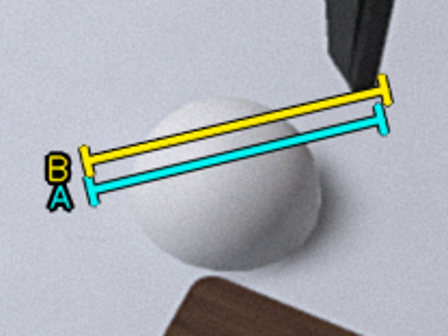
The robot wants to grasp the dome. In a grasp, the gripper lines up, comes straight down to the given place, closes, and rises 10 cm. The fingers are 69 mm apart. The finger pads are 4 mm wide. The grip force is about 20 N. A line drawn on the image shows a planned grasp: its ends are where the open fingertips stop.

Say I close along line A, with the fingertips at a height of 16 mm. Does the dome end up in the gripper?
No
